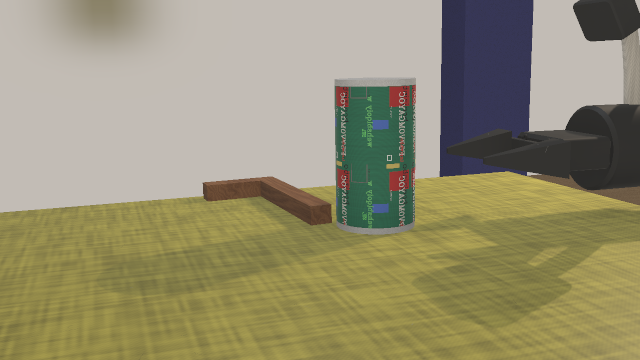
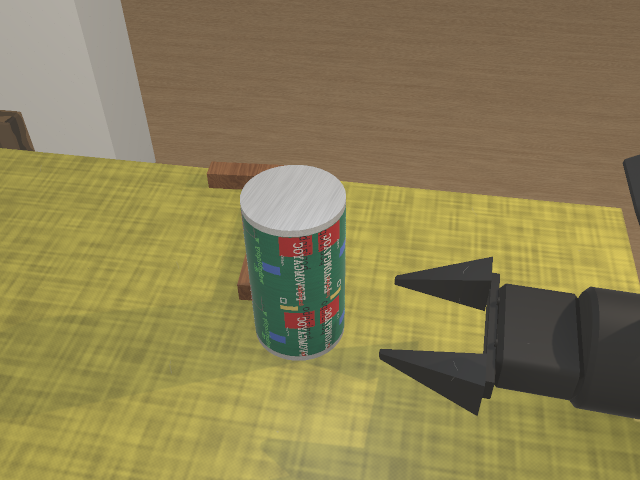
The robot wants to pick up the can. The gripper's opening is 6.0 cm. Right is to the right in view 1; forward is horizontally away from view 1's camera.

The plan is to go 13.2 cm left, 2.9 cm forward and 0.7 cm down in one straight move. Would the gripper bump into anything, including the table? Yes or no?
Yes
